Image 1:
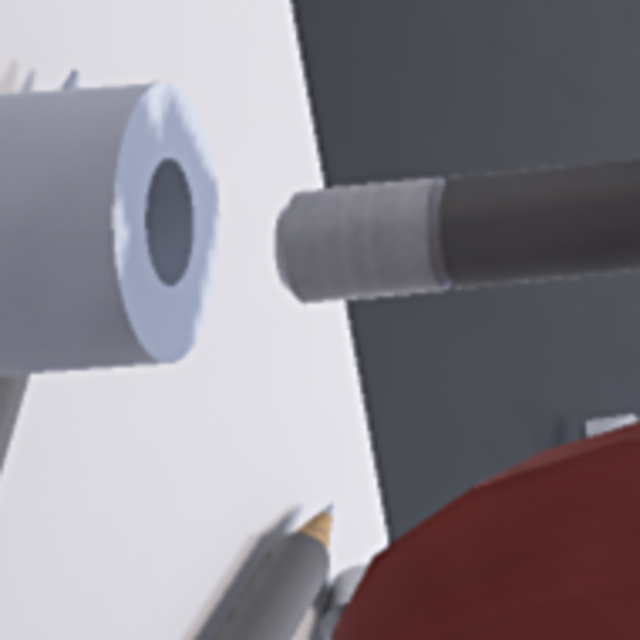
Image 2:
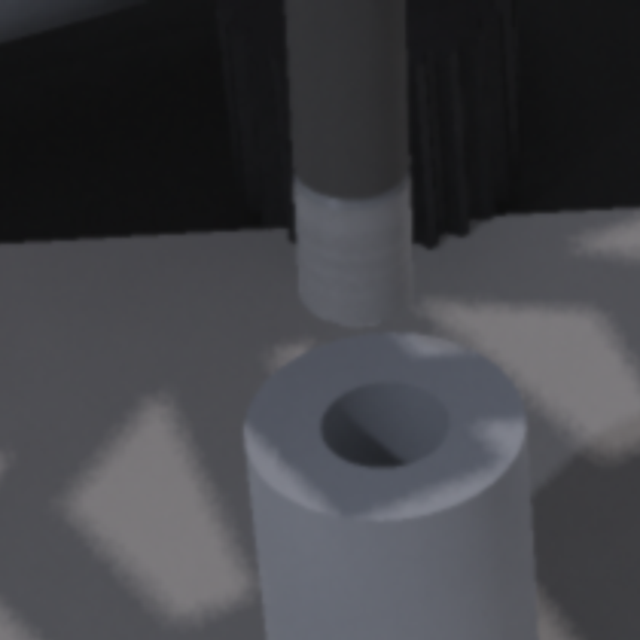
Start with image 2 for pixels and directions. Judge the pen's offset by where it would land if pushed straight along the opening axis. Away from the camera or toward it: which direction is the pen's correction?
Toward the camera.
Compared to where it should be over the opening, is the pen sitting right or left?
left
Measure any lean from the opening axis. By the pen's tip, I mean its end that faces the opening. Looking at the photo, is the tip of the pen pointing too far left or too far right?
It's pointing too far left.
